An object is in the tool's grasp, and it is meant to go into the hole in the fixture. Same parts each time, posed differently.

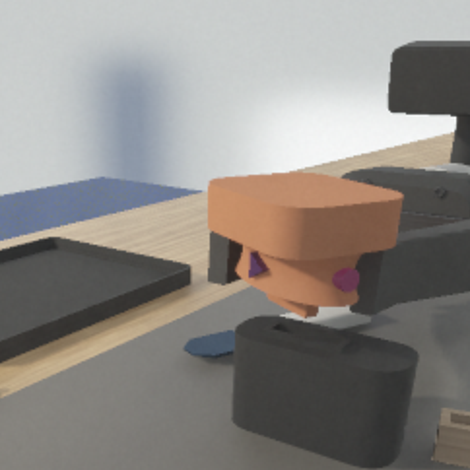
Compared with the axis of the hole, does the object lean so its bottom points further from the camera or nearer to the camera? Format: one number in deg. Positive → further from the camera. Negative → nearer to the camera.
0
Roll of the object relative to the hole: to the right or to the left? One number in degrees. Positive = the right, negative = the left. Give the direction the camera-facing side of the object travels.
-28
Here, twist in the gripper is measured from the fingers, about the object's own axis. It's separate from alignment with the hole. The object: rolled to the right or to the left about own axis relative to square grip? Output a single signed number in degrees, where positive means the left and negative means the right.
+28
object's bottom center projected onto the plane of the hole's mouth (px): x=289, y=333

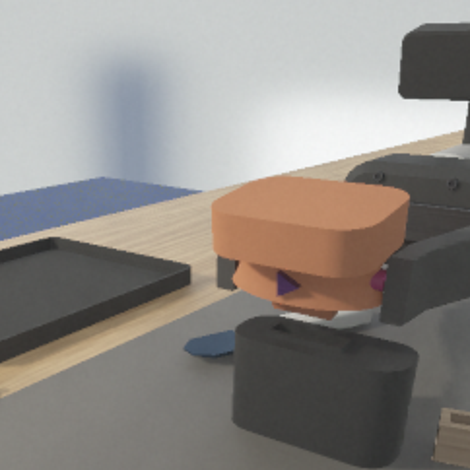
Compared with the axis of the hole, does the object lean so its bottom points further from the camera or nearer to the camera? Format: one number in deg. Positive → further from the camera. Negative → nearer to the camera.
+6
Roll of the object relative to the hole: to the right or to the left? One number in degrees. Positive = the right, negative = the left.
0
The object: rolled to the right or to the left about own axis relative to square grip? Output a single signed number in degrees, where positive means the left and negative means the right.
0
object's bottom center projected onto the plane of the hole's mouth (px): x=302, y=327

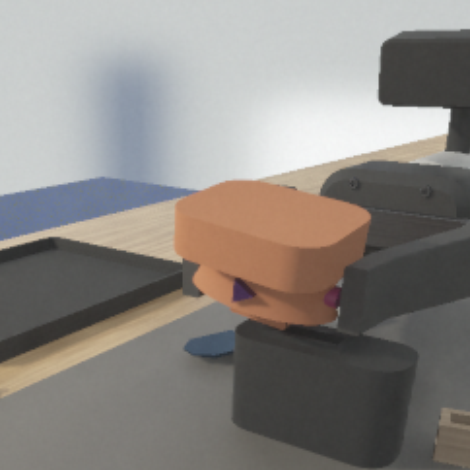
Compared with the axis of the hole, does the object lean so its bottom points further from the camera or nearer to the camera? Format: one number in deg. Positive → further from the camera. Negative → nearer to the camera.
+8
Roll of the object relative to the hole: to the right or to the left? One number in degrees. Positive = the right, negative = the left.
-1
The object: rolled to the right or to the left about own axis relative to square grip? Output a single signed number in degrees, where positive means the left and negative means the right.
0
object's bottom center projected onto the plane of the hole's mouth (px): x=259, y=325

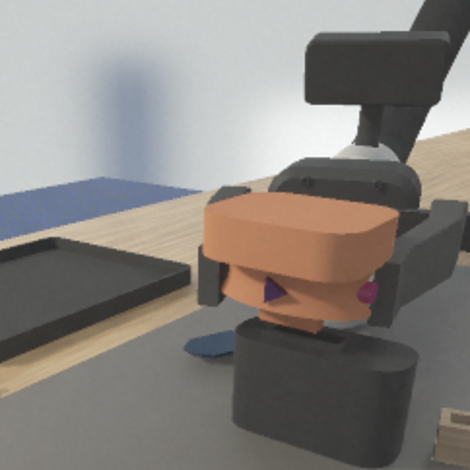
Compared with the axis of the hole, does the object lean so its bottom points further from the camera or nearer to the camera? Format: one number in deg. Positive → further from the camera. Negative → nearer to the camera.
+1
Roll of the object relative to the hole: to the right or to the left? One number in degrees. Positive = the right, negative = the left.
-1
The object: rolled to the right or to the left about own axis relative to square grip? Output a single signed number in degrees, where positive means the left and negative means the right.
+16
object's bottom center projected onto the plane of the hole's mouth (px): x=289, y=329

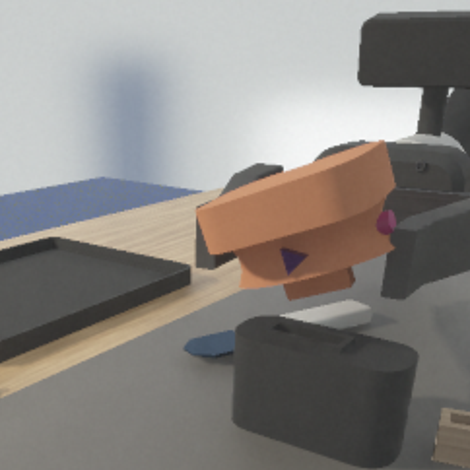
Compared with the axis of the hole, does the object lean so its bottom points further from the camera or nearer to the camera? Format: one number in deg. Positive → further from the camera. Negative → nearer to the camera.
-3
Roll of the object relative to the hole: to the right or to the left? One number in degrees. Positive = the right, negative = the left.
+6
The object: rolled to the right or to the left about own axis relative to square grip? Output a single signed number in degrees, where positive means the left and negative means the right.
-1
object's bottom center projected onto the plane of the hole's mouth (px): x=316, y=334

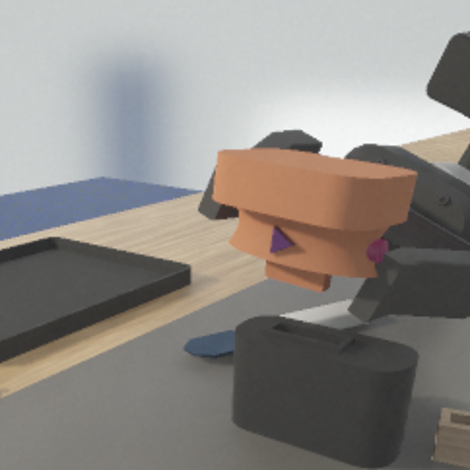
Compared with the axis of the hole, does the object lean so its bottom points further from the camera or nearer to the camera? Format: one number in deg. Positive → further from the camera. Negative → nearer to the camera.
-2
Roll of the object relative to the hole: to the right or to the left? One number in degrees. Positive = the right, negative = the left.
-4
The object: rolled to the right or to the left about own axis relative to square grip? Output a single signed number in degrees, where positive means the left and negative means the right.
+4
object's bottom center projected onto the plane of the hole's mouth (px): x=292, y=329

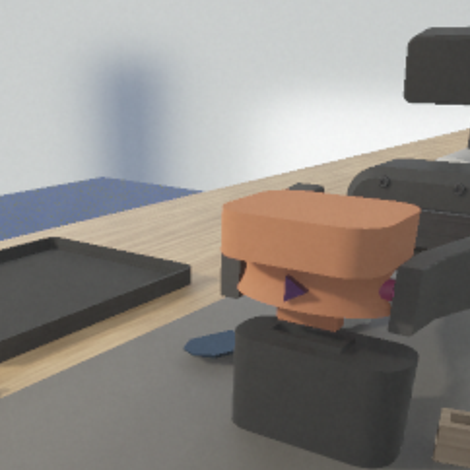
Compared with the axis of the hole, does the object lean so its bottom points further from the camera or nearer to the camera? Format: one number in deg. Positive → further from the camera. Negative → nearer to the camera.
0
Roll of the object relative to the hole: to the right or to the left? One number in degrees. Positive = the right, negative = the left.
0
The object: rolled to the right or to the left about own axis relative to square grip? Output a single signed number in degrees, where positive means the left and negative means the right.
0
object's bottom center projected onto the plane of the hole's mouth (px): x=308, y=333

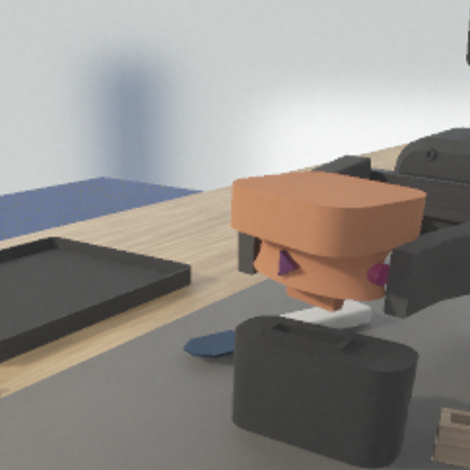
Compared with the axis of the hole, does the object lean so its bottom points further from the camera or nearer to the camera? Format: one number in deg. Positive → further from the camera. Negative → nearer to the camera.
0
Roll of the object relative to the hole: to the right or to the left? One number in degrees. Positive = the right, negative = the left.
-19
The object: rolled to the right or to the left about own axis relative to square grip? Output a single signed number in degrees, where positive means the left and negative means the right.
+8
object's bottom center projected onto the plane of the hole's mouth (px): x=311, y=324
